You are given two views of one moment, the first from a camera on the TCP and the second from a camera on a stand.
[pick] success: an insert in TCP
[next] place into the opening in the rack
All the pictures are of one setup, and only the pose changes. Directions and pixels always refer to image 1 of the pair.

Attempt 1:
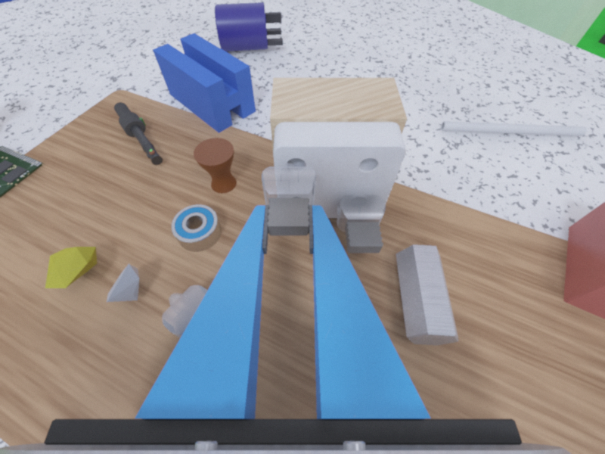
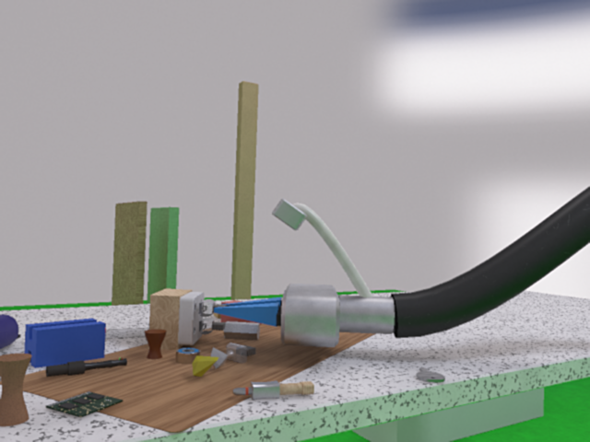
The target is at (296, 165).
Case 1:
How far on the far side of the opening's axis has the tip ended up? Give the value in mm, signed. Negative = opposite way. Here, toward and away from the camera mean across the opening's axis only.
0.2

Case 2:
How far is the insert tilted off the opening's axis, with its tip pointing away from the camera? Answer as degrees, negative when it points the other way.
0

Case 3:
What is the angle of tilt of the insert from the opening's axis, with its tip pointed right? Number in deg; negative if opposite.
0

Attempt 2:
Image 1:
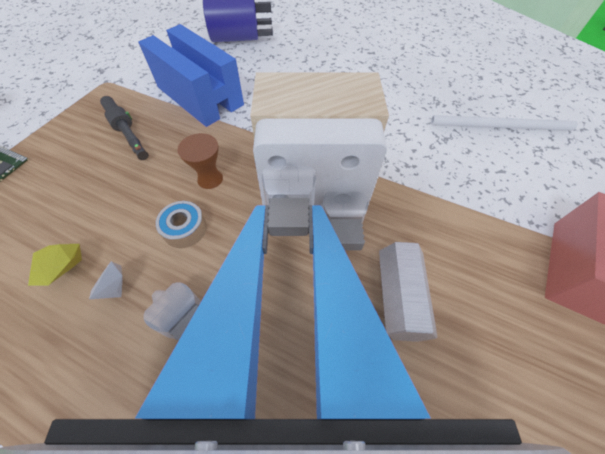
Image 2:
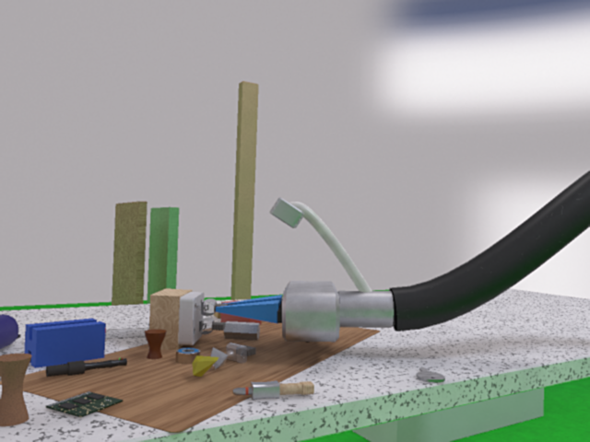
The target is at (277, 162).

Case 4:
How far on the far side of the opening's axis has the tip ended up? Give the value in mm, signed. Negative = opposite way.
0.2

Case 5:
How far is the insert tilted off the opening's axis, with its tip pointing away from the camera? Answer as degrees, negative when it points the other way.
0

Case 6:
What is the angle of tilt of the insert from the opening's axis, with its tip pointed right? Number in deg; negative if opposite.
0

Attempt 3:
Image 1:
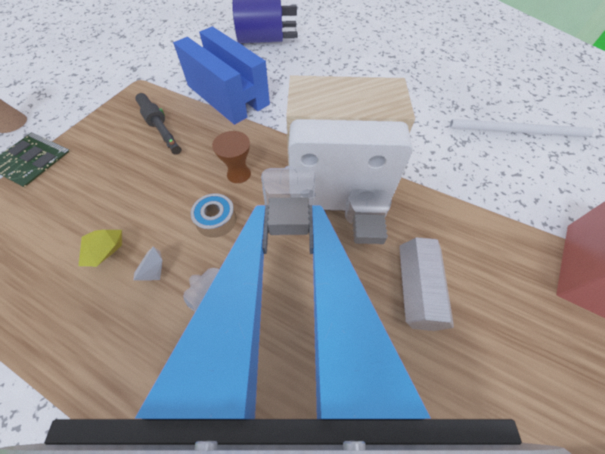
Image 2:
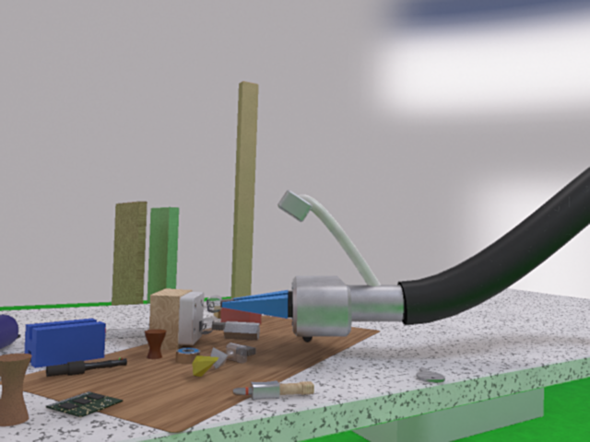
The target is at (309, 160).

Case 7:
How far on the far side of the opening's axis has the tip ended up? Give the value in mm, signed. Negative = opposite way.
-4.3

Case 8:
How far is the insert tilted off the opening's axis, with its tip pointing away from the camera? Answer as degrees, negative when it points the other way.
6

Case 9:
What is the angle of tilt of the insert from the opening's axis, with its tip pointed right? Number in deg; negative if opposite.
-3

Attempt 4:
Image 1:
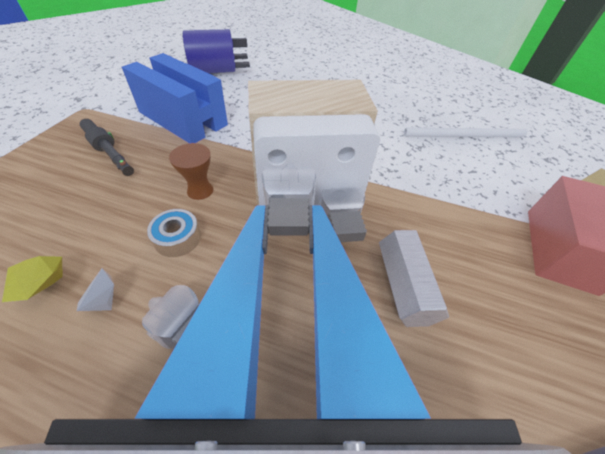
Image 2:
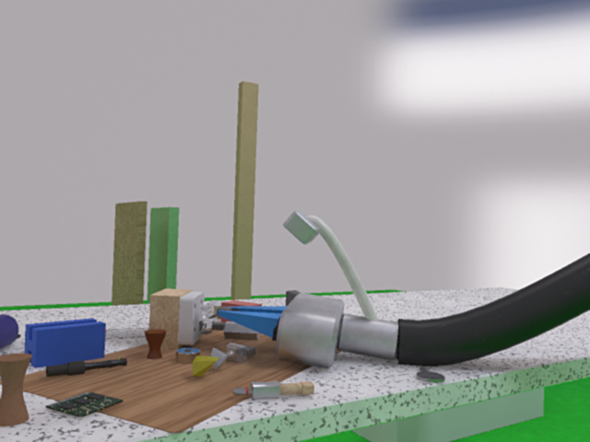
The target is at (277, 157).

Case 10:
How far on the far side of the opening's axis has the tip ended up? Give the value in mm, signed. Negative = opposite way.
1.5

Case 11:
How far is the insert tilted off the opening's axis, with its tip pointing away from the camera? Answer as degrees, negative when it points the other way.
-6

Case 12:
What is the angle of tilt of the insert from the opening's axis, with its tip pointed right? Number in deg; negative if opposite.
7
